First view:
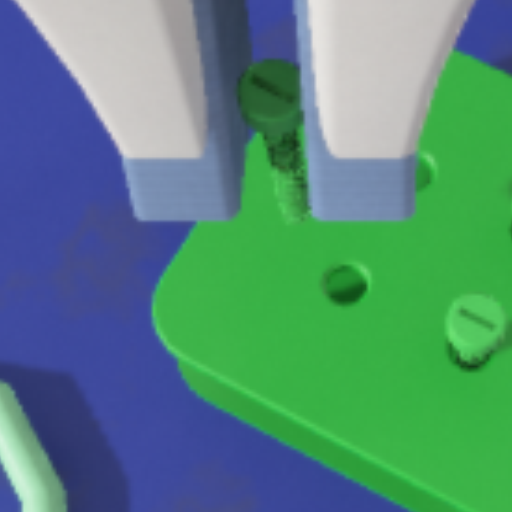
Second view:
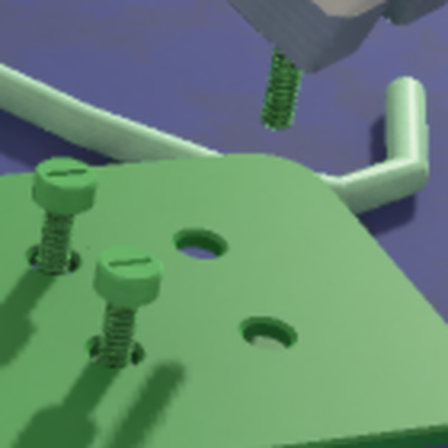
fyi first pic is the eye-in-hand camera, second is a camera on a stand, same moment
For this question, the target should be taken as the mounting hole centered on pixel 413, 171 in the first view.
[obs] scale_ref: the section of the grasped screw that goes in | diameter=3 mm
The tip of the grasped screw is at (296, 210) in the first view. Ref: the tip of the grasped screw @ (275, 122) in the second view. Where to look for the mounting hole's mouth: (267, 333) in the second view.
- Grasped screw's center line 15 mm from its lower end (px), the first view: (282, 141)
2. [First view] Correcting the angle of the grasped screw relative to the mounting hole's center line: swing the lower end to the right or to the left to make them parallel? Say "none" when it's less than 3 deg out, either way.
none
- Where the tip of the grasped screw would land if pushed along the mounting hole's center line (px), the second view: (252, 240)
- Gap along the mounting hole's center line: 12.8 mm
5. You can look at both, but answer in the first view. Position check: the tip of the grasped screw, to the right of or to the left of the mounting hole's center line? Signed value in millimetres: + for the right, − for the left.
-12.2
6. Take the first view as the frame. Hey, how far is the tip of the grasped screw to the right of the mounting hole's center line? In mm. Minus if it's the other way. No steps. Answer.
-12.2
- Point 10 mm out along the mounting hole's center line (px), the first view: (414, 129)
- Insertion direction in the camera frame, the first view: [-0.01, 0.37, 0.93]
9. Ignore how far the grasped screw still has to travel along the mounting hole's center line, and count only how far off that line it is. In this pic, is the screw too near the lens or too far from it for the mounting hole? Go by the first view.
Too near
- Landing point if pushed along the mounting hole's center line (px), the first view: (305, 258)
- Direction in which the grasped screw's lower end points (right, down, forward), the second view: [-0.09, 0.84, 0.54]
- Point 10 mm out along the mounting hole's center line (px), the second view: (287, 238)
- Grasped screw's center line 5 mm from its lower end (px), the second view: (285, 74)
